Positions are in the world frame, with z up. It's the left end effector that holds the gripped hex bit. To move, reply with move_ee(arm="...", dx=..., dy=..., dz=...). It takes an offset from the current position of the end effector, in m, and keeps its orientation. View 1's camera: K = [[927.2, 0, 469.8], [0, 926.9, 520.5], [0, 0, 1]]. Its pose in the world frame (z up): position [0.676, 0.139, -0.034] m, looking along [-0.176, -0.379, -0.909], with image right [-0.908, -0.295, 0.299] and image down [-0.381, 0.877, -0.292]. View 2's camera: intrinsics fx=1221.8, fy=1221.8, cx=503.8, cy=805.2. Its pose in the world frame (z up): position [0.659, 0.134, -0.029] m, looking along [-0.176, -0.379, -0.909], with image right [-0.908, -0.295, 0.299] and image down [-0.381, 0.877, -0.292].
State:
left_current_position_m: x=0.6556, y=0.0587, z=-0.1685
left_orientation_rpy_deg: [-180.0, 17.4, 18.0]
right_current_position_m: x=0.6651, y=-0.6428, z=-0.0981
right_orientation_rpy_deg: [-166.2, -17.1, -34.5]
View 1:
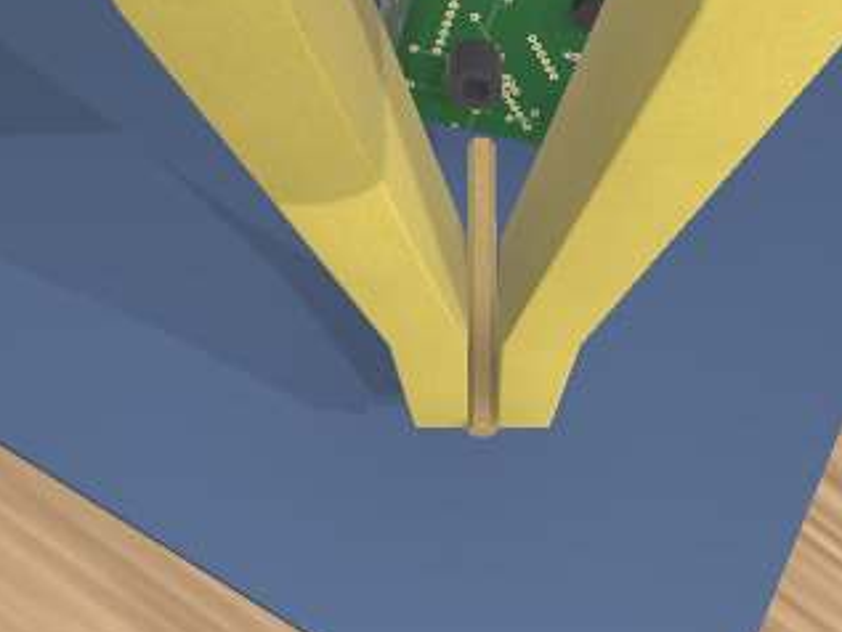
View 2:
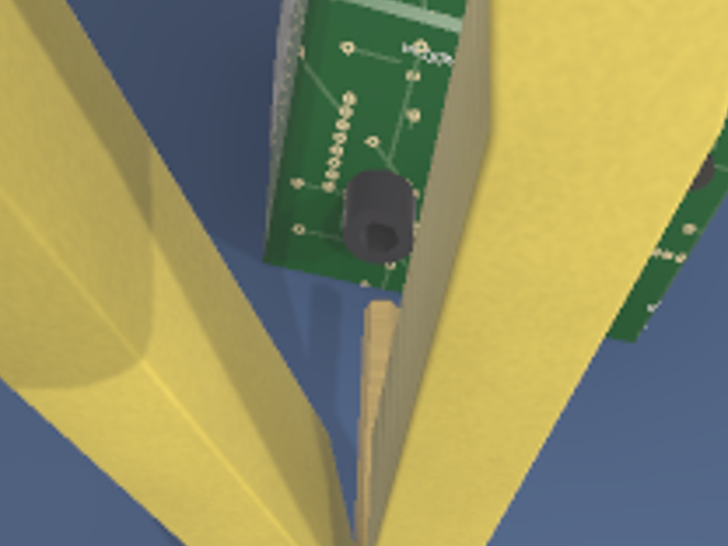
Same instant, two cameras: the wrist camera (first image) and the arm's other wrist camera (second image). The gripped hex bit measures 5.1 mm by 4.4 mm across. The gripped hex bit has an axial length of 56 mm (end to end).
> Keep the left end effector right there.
move_ee(arm="left", dx=0.0000, dy=0.0000, dz=0.0000)
